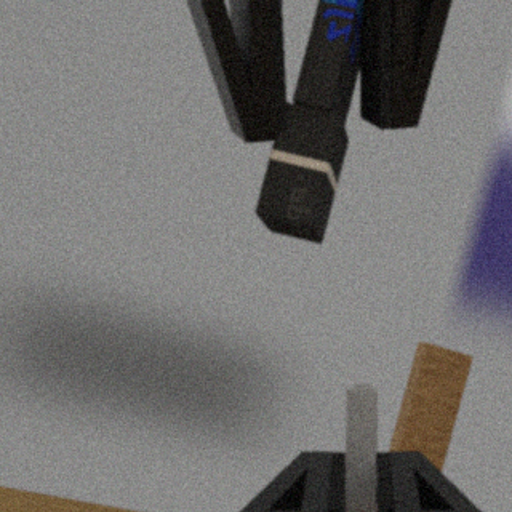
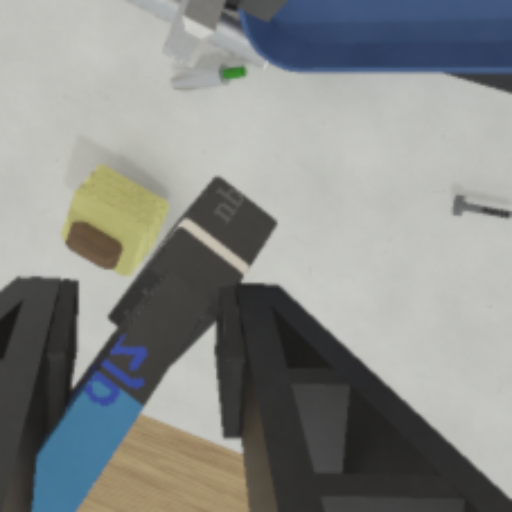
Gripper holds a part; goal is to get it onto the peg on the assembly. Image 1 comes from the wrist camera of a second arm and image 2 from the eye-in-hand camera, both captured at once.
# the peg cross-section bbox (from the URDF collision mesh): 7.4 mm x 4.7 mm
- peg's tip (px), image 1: (362, 384)
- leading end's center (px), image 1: (289, 229)
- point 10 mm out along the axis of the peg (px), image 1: (363, 321)
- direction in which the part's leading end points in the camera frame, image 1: [-0.25, 0.97, -0.03]
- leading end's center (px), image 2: (226, 222)
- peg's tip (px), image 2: (185, 47)
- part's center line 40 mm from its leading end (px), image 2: (61, 463)
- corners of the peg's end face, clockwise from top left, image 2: (185, 31), (201, 39), (186, 64), (170, 56)
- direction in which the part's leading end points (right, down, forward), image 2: [0.43, -0.59, 0.68]
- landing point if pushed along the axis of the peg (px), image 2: (261, 95)
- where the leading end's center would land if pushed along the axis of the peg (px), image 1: (287, 383)

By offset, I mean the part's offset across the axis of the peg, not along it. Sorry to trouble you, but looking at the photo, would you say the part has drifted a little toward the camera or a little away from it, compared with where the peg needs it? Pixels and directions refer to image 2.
away

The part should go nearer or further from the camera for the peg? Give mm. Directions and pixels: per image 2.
Nearer, 4 mm.

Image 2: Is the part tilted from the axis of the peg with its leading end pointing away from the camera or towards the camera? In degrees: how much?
away, 1°

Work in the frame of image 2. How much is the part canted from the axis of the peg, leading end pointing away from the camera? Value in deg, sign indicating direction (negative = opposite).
+1

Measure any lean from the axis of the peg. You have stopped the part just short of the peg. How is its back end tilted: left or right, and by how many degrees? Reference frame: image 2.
Left, 14°

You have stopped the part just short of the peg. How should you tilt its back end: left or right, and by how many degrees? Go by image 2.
Right, 14°

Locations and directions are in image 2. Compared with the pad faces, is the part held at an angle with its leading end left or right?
right

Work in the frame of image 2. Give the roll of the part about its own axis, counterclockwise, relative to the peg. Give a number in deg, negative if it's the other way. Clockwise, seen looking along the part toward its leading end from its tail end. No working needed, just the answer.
-3

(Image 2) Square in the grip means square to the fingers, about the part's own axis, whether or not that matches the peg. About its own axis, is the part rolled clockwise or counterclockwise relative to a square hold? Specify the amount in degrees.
clockwise, 26°
